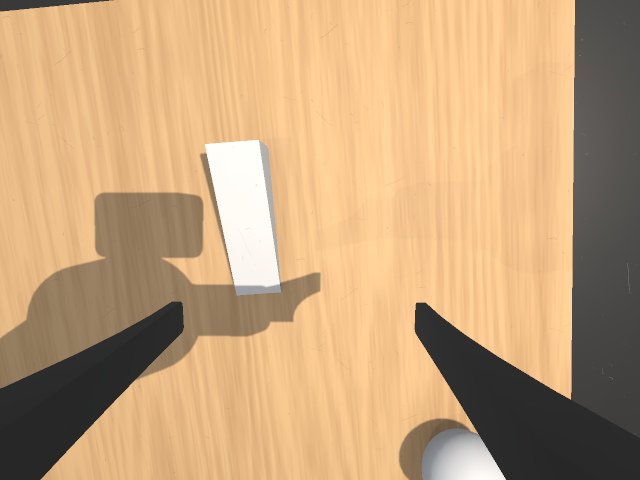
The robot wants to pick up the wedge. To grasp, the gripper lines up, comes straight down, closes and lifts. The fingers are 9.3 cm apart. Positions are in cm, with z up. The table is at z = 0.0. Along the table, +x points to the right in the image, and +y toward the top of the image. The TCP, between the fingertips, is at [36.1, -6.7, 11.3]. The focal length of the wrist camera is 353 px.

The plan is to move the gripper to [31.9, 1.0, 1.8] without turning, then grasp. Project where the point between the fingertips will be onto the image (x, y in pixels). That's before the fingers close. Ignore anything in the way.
[243, 147]

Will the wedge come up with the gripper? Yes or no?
Yes
